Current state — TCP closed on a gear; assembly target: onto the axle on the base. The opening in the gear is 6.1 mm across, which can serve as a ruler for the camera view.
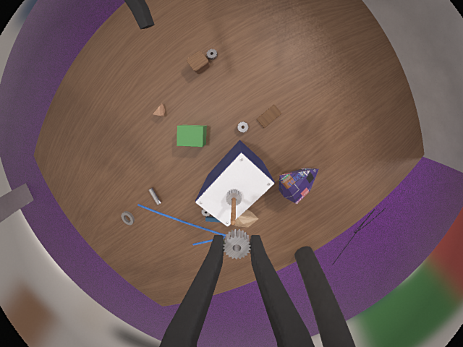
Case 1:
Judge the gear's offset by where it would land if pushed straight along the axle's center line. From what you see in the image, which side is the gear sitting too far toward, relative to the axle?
The right
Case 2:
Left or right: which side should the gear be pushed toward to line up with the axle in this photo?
left
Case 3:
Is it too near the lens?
Yes
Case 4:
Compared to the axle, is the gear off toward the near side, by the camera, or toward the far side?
Toward the near side, 9.7 mm.
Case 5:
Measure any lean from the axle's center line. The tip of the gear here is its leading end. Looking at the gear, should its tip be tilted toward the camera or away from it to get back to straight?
toward
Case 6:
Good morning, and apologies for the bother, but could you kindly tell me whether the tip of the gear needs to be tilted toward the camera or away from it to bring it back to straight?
Toward
